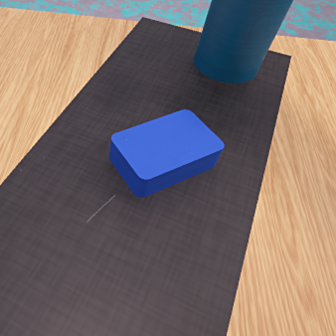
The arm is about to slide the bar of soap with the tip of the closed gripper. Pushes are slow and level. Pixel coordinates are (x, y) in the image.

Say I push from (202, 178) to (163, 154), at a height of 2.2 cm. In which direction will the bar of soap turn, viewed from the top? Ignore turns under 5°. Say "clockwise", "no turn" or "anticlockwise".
clockwise

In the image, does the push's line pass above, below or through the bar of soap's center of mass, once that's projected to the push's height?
Below it

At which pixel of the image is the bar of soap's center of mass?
(164, 151)

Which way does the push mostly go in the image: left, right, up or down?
left
